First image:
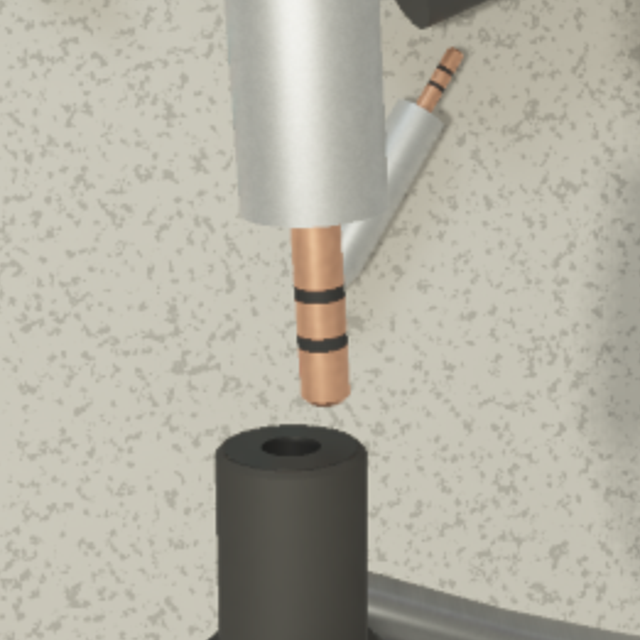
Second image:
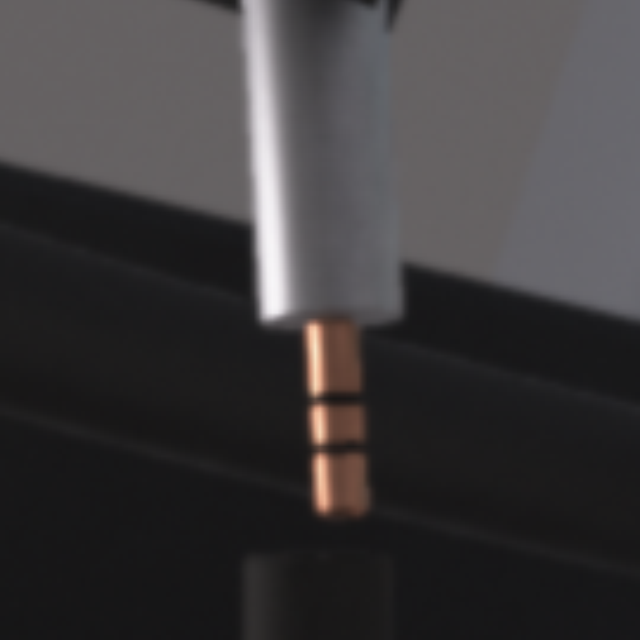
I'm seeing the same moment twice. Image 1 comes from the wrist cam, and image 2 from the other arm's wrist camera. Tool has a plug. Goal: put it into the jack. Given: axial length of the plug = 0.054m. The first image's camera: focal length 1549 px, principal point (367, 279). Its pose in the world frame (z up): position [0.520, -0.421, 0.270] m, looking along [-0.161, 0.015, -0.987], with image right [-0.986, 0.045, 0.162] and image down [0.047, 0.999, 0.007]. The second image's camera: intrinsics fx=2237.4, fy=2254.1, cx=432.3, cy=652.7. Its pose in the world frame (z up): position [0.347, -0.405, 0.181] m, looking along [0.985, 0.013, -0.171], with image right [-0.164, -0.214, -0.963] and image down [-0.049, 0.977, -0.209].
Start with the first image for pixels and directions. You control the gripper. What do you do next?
Tilt the plug's back end 2.9° to the right and 3.0° further from the camera, pivoting on its tip. Move the plug 0.25 cm to the left and 0.19 cm nearer to the camera. Then push it straight in.
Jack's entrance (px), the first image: (290, 447)
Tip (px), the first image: (326, 400)
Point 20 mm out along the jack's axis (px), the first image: (287, 163)
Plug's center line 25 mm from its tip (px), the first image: (304, 47)
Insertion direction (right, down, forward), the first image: [0.00, 0.97, 0.23]
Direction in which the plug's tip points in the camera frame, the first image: [0.05, 0.96, 0.28]
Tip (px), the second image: (343, 516)
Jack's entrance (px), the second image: (316, 554)
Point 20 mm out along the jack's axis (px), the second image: (315, 274)
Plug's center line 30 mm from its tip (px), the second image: (319, 93)
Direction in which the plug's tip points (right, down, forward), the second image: [0.06, 1.00, 0.01]
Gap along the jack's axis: 0.27 cm
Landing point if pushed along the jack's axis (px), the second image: (343, 554)
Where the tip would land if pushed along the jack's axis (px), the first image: (326, 437)
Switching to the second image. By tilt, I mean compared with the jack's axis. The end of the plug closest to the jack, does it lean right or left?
It leans right.
